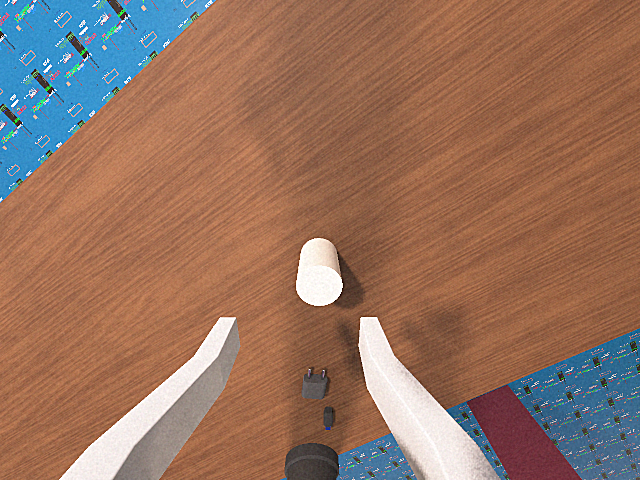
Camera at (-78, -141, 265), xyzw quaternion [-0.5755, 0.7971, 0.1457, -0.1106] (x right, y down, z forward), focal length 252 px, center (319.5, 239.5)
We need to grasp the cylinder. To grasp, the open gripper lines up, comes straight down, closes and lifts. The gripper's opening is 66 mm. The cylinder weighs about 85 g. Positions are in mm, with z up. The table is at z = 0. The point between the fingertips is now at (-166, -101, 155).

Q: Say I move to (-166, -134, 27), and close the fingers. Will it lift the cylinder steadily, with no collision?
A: No
